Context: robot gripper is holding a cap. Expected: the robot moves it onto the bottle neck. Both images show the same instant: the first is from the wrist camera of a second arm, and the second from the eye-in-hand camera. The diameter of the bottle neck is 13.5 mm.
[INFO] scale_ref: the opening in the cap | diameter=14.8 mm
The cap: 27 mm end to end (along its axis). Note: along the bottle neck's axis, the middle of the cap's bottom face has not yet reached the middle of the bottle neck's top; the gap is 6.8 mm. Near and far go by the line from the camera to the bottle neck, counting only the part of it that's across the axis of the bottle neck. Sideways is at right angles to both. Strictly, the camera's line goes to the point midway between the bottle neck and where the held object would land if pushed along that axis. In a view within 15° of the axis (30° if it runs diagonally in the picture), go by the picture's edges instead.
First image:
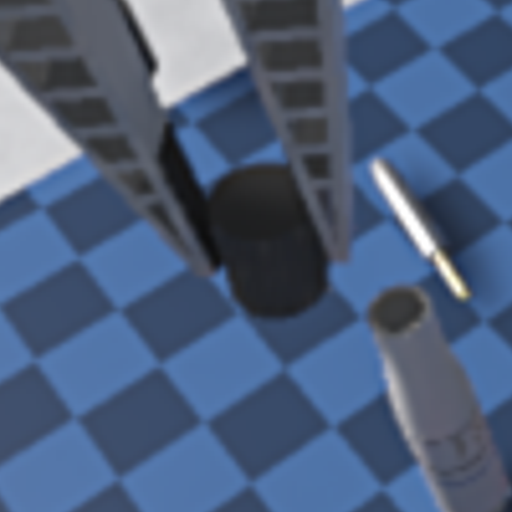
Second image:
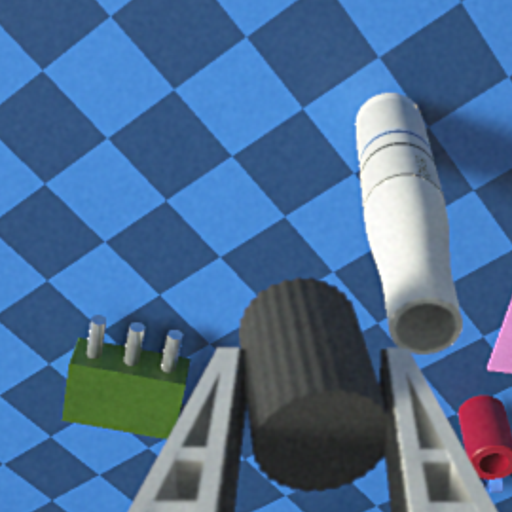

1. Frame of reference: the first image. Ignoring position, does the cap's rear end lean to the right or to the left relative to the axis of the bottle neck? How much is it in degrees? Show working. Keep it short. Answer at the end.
Leading end at x=280, y=280
20 mm back along its center line: x=267, y=221
If it were straight, that would be at x=250, y=223
The difference has a component of 15.2 px to the right
At about 5.33 px/mm, that's 15.2 / 5.33 = 2.9 mm
Its rear end leans asin(2.9 / 20) = 8° that way, so its leading end points to the left
=> Right, 8°
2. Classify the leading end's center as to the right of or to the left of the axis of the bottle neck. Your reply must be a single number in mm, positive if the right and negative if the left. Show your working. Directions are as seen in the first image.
Leading end at x=280, y=280, bottle neck at x=398, y=309
Gap along the axis ≈ 6.8 mm
Pushed straight on, it lands at x=289, y=298
Its miss has a component of 93.5 px to the left
Scale that way ≈ 4.94 px/mm
Offset = 93.5 / 4.94 = 18.9 mm
=> -18.9
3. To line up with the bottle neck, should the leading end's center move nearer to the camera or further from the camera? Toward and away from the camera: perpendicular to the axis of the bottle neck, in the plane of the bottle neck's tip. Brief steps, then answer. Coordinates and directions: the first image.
The first image: leading end at x=280, y=280, bottle neck at x=398, y=309
The second image: leading end at x=298, y=326, bottle neck at x=425, y=327
Let g be the gap along the axis, d the offset away from the first image's camera, and s the offset to the right in the first image
s ≈ -18.9 mm
In the first image it looks 15.0 mm out along the axis: 0.59 g + 0.8 d + 0.04 s = 15.0
In the second image it looks -3.7 mm out along the axis: 0.64 g - 0.75 d - 0.15 s = -3.7
Solving: g = 6.9 mm, d = 14.6 mm
=> Nearer
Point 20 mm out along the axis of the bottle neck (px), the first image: x=375, y=255
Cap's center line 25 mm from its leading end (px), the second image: x=321, y=433
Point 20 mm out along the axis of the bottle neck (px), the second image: x=440, y=406
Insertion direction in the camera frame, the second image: [0.01, -0.54, 0.84]
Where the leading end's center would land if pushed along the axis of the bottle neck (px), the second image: x=298, y=301
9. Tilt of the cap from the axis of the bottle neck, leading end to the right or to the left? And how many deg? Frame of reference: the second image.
Left, 9°
